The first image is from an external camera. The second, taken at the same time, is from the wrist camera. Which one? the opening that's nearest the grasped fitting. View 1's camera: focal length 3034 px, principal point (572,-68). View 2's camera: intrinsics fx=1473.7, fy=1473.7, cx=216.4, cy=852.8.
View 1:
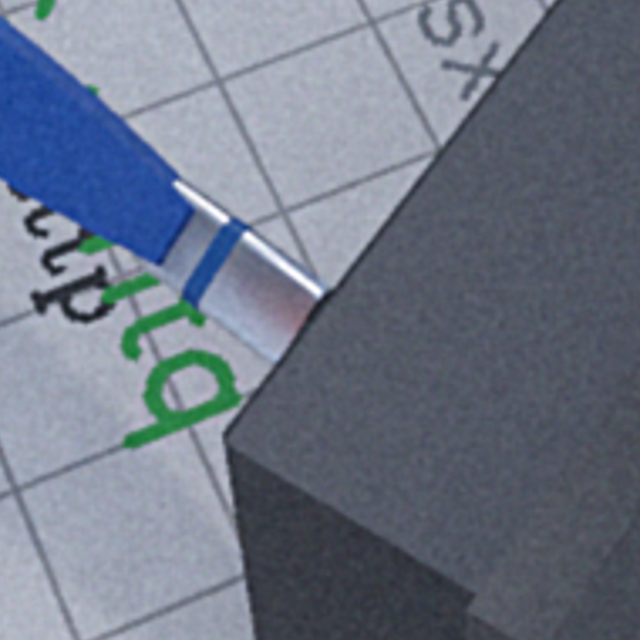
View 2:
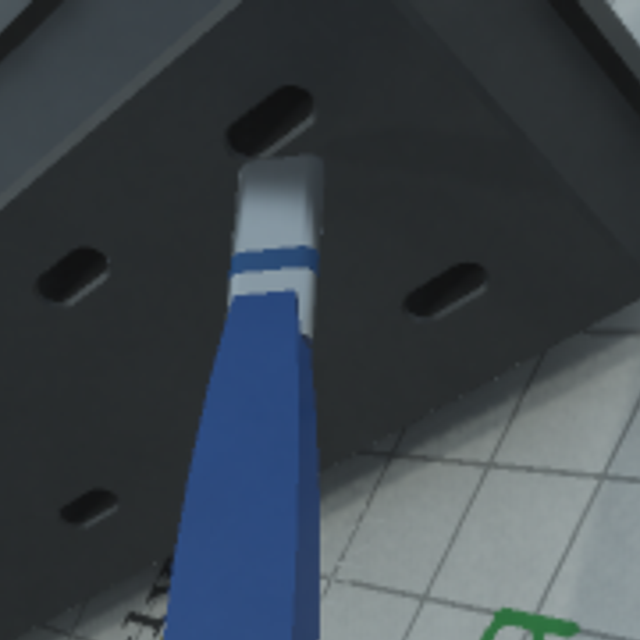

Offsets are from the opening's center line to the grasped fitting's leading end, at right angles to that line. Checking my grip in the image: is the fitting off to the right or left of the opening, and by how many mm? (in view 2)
Right, 1.2 mm
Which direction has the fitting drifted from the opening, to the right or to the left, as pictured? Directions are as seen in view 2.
It has drifted to the right.
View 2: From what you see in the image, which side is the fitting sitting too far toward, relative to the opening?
The right
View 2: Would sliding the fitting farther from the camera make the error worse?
Yes
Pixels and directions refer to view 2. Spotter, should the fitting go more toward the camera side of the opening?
Yes
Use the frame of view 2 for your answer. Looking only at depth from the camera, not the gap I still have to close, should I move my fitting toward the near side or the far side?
Toward the near side.
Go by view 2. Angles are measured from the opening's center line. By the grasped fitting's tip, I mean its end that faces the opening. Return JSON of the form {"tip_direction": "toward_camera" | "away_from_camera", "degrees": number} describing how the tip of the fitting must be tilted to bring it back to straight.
{"tip_direction": "away_from_camera", "degrees": 13}
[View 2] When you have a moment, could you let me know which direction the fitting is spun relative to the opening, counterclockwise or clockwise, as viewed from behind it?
Clockwise
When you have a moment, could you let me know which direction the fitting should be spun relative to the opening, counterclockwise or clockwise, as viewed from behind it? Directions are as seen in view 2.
Counterclockwise
